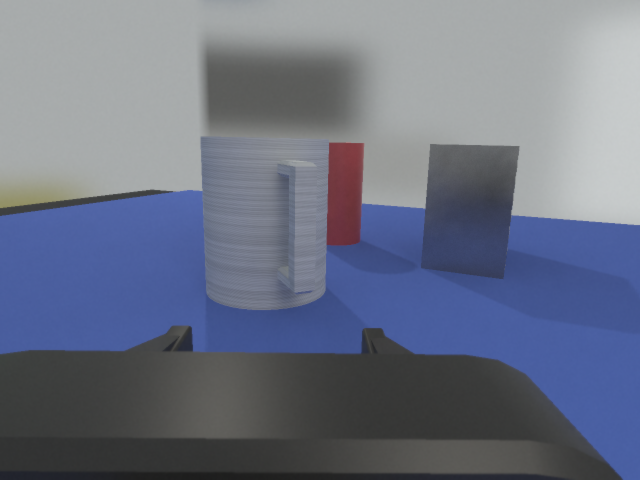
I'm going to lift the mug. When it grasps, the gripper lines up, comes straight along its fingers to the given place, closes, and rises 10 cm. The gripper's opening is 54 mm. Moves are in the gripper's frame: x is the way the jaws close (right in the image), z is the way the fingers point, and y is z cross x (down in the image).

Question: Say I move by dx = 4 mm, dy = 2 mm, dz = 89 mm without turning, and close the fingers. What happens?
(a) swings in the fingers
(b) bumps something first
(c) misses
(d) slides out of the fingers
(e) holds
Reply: c

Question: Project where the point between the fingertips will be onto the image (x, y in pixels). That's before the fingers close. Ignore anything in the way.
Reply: [297, 269]

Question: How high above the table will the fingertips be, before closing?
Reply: 35 mm
